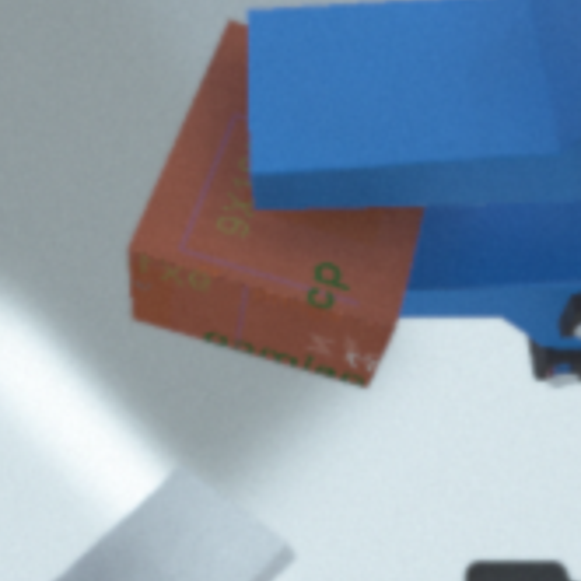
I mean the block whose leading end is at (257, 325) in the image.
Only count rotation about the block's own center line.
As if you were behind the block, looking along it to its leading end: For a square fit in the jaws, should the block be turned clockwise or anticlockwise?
clockwise
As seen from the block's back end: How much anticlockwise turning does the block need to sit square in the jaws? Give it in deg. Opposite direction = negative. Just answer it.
-8.9
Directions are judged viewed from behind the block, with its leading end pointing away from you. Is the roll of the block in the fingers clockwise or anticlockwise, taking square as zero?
anticlockwise
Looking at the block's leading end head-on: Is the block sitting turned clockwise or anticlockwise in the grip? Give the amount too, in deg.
8.9° clockwise
